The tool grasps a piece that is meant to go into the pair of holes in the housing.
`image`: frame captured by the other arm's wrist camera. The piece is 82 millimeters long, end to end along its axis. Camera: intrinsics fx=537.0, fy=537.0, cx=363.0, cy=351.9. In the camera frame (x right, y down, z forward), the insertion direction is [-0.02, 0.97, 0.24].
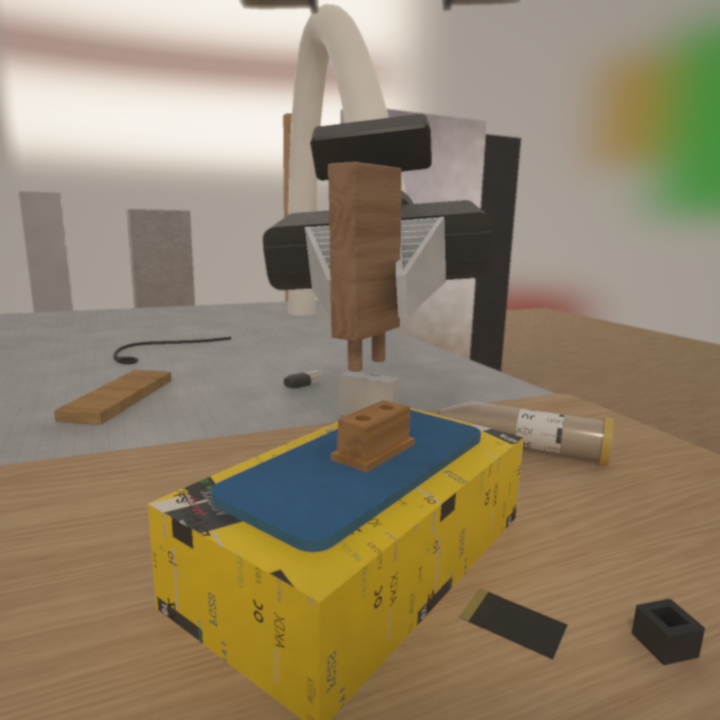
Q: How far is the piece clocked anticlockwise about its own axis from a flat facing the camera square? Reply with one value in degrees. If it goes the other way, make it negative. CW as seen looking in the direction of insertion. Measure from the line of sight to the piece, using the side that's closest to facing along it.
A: -34

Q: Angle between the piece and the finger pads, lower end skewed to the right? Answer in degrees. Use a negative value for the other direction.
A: -4

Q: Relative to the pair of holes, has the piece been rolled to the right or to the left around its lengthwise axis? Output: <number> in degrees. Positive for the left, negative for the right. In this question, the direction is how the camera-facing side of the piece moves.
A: -3

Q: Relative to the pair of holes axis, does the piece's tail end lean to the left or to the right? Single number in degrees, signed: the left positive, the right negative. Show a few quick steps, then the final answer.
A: Lower end at (367, 365)
50 mm back along its center line: (366, 248)
If it were straight, that would be at (370, 248)
The difference has a component of 3.3 px to the left
At about 2.42 px/mm, that's 3.3 / 2.42 = 1.4 mm
Its tail end leans asin(1.4 / 50) = 2° that way, so its lower end points to the right
Answer: +2

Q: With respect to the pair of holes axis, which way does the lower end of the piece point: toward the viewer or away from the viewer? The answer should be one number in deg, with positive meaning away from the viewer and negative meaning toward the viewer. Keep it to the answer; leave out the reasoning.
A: 0

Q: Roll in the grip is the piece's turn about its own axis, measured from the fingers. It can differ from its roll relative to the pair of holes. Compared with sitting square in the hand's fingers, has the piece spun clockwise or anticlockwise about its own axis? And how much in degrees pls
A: 30° clockwise

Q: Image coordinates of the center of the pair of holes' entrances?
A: (375, 412)

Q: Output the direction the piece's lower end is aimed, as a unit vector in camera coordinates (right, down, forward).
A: [0.00, 0.97, 0.24]

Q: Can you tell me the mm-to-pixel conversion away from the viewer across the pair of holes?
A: 0.8

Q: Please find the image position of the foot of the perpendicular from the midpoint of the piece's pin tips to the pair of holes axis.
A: (376, 365)

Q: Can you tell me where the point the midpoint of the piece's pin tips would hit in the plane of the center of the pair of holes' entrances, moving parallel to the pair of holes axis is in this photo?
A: (366, 412)
